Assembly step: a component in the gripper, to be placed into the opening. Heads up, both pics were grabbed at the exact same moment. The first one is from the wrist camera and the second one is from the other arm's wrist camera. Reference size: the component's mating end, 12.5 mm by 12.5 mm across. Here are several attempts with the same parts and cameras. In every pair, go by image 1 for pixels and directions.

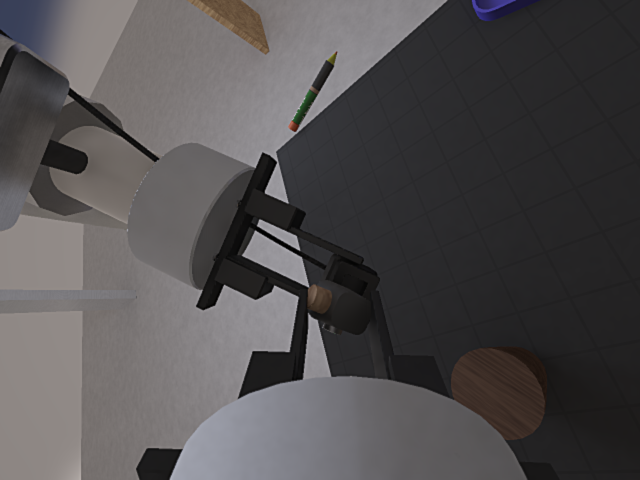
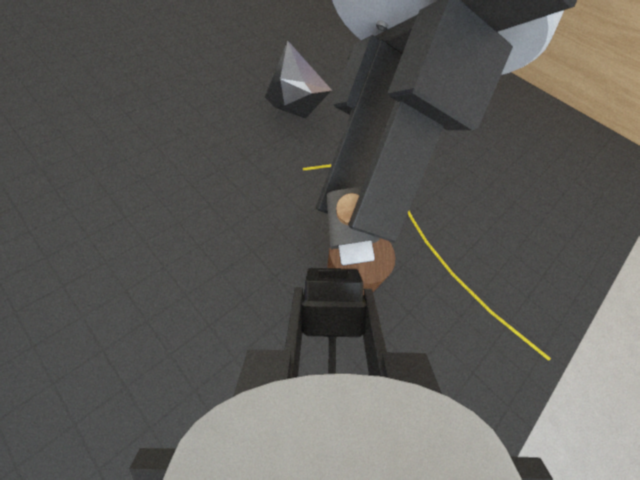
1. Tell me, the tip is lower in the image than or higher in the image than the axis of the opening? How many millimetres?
lower, 2.9 mm
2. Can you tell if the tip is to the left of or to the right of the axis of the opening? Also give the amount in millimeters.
left, 15.3 mm
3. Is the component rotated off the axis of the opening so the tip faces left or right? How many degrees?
left, 17°
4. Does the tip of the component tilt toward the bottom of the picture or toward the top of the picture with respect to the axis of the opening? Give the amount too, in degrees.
down, 3°
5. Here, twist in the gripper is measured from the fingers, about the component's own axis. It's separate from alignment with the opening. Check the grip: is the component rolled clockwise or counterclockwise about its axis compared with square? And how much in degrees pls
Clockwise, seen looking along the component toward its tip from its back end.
clockwise, 23°
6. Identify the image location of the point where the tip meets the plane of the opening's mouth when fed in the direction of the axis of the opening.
(323, 296)

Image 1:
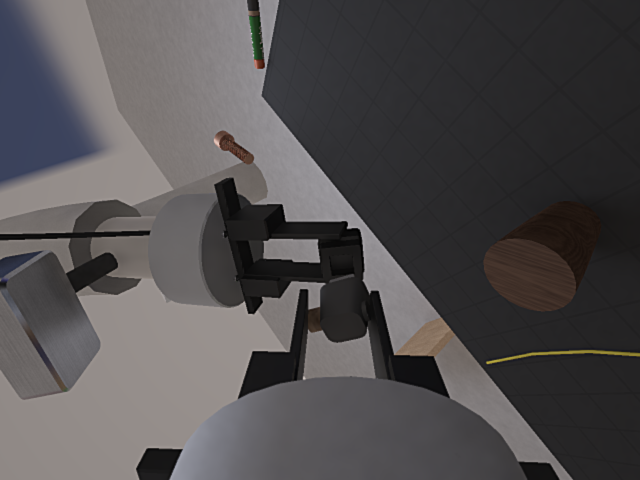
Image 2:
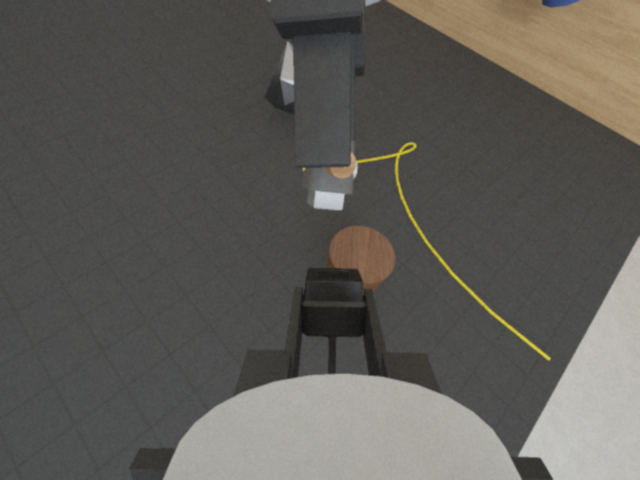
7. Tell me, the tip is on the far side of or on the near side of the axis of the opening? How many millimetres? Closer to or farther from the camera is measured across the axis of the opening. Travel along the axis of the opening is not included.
near side, 4.8 mm
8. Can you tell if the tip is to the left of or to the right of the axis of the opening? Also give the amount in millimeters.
right, 1.5 mm
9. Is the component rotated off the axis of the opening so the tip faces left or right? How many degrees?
right, 5°
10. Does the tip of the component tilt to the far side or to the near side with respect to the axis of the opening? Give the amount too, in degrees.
near side, 6°
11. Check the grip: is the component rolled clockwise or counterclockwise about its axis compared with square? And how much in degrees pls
counterclockwise, 24°
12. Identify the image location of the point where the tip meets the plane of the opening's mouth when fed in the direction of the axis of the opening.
(344, 258)

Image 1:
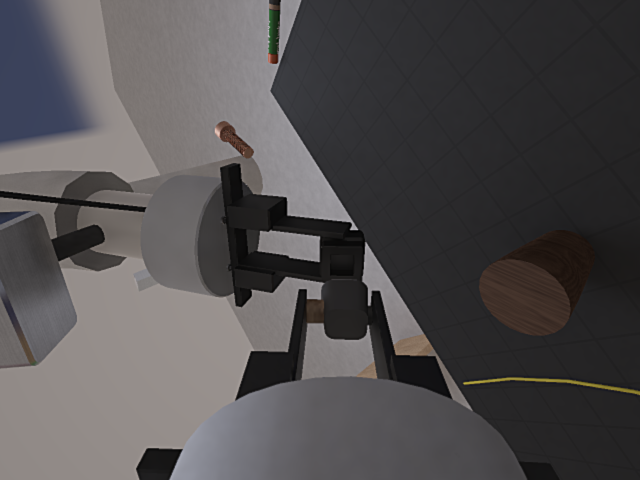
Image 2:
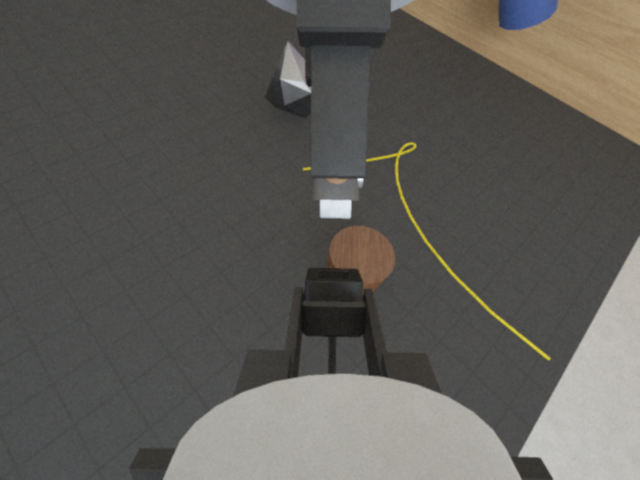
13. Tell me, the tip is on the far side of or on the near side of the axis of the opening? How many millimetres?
0.0 mm
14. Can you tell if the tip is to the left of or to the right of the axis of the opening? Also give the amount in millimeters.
0.0 mm
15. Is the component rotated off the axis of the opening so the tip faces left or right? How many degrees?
0°
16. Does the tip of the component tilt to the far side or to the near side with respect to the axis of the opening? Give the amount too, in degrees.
0°
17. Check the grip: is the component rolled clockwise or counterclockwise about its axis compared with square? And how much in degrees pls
0°
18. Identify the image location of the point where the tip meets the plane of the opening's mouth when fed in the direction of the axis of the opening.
(342, 265)
